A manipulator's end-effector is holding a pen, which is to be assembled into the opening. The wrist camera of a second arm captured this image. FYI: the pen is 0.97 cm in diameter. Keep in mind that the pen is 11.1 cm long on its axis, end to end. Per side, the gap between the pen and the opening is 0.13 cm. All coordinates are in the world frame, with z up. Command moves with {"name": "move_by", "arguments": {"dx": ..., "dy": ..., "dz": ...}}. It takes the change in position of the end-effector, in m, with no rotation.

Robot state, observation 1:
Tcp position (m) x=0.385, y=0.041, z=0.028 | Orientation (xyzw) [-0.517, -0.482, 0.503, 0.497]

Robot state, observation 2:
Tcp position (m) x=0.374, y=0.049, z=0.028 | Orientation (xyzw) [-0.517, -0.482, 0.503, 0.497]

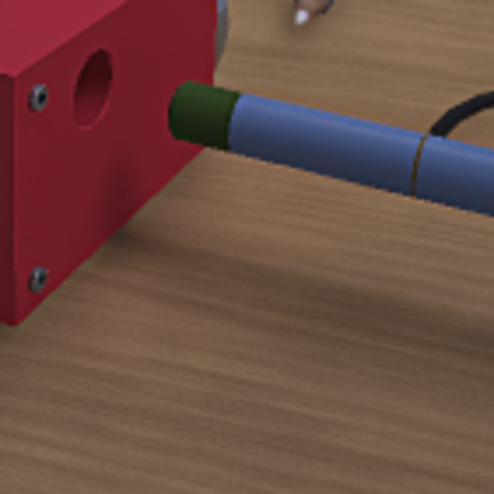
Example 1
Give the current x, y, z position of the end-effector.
x=0.374, y=0.049, z=0.028
